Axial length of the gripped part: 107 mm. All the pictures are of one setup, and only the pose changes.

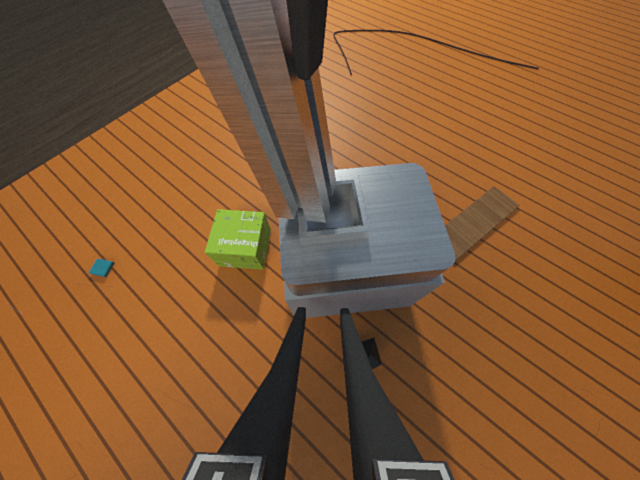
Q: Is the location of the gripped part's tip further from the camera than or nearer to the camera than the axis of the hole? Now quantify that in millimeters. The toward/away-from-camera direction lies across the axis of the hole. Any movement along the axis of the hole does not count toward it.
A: 2 mm further
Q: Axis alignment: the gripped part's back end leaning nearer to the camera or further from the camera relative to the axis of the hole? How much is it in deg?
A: 5.4 degrees further
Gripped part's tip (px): (306, 199)

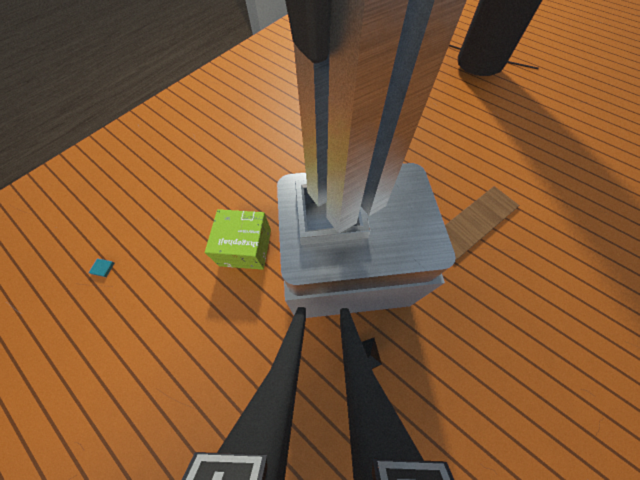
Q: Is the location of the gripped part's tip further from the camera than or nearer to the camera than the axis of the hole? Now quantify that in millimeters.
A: 7 mm nearer
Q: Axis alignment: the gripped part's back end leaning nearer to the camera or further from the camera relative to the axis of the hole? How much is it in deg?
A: 0.0 degrees
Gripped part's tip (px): (346, 199)

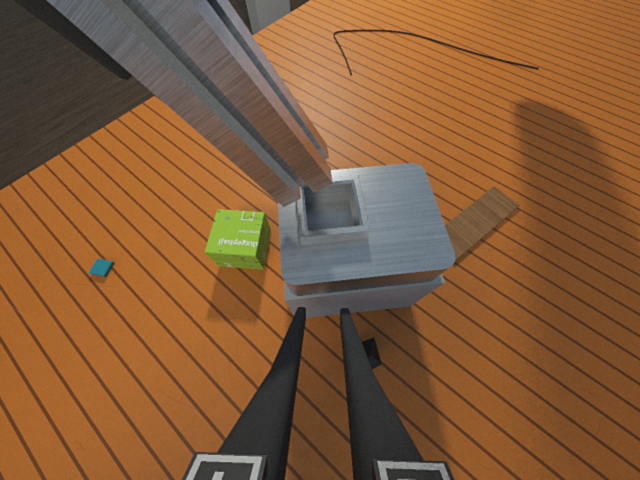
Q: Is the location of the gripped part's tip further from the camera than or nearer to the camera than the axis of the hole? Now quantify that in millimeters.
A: 6 mm further
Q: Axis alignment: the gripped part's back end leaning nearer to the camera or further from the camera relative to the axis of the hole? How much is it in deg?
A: 5.8 degrees further
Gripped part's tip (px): (305, 175)

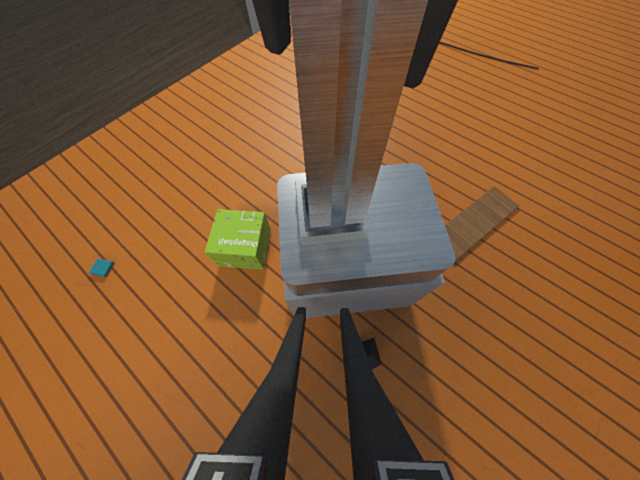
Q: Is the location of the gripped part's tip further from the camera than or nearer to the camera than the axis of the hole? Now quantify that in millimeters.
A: 3 mm nearer
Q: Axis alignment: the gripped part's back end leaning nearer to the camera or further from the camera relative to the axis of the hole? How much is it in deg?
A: 0.0 degrees
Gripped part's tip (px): (334, 202)
